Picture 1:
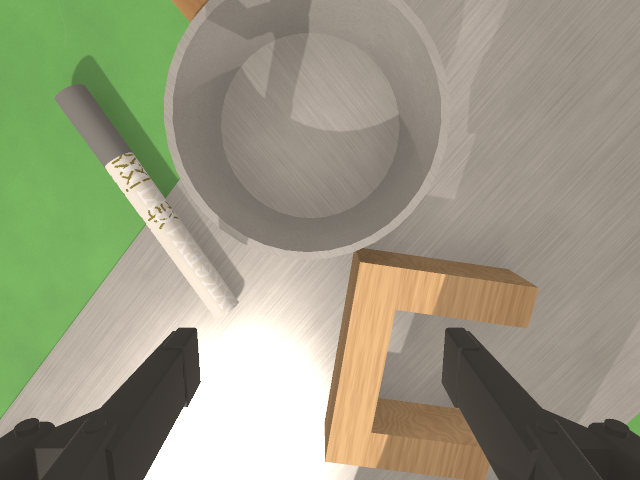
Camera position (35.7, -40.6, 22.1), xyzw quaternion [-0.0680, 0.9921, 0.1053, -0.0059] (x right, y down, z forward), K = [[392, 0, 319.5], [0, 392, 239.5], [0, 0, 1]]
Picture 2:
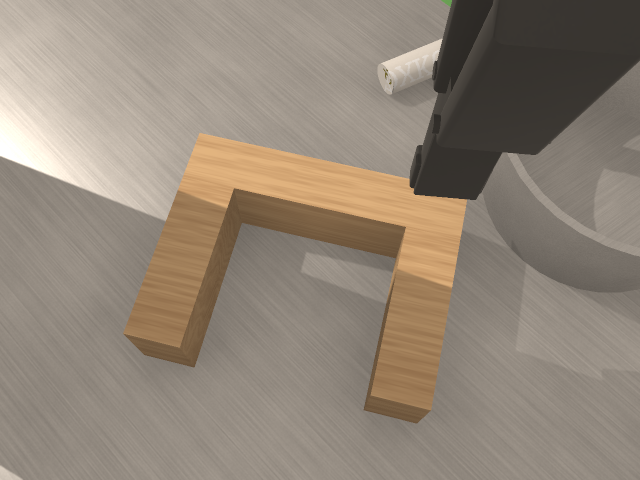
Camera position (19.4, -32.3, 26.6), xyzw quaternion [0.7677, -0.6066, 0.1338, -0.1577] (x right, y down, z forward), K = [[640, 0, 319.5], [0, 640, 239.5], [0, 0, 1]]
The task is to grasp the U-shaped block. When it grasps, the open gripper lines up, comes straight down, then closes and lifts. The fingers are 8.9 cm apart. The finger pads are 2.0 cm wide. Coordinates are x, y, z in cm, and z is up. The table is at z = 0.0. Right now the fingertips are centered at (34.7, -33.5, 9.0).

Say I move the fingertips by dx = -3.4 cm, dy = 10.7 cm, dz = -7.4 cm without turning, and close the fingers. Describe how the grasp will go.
A finger hits the U-shaped block on the way in.

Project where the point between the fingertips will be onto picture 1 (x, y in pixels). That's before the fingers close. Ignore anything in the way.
(352, 461)

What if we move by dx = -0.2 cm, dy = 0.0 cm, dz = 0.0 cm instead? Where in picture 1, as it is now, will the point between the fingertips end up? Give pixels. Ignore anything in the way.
(327, 357)

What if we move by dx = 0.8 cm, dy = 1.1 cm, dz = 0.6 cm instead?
(294, 388)
